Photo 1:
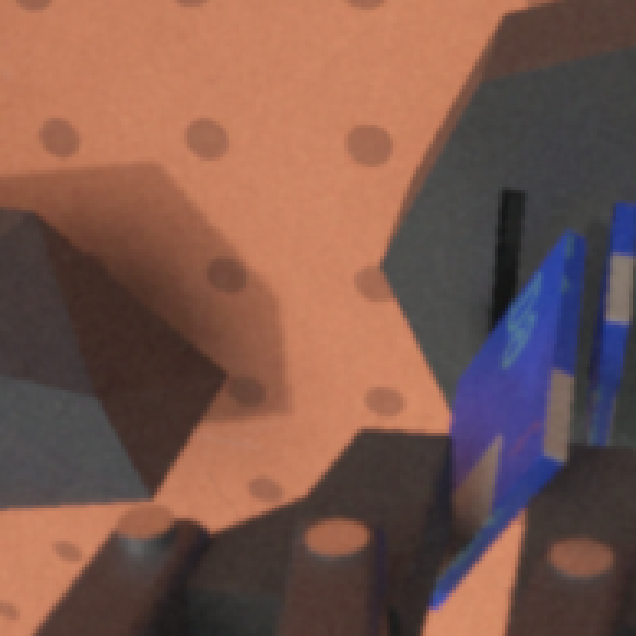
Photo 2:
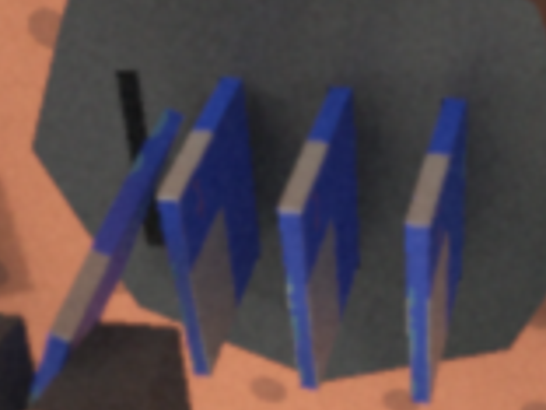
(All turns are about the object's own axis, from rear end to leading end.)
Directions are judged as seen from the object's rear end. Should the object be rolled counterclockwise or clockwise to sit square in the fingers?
Counterclockwise
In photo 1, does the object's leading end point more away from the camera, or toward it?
Away
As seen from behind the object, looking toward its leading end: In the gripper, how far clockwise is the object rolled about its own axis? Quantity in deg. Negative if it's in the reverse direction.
28.7
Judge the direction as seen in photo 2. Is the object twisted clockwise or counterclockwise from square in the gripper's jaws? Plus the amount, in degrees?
28.7° clockwise
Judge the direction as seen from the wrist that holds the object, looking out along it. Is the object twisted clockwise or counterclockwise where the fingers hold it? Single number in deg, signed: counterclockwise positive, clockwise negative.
-28.7
